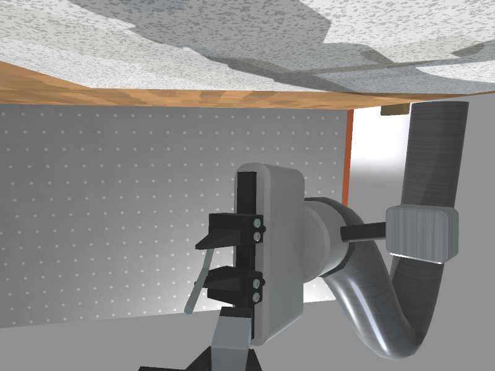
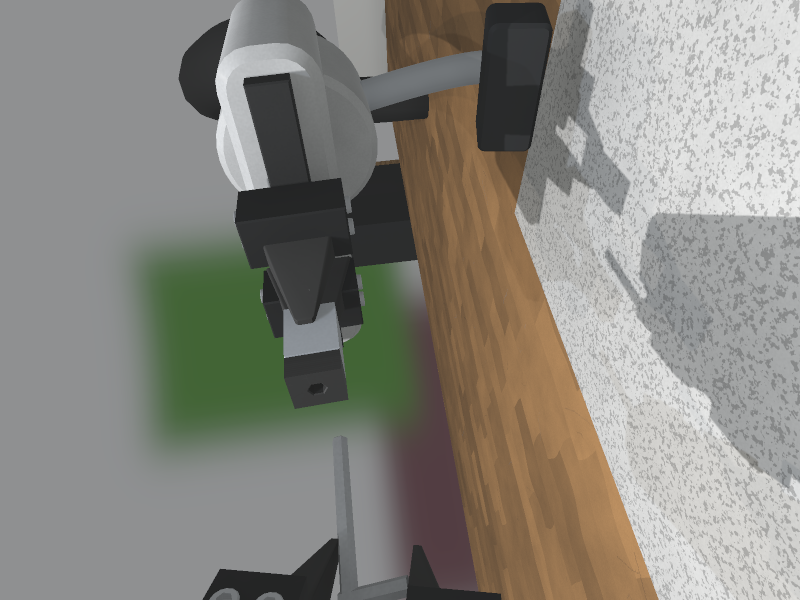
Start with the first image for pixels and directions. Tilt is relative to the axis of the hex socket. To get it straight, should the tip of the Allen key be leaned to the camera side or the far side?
Lean it 2° to the far side.
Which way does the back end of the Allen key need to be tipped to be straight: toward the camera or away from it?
The back end needs to be tipped toward the camera.
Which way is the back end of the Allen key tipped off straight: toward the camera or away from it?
The back end is tipped away from the camera.
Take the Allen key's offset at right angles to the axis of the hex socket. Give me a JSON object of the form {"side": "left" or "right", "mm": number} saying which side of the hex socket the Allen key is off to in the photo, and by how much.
{"side": "left", "mm": 22}
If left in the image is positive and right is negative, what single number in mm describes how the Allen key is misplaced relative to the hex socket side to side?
+22 mm
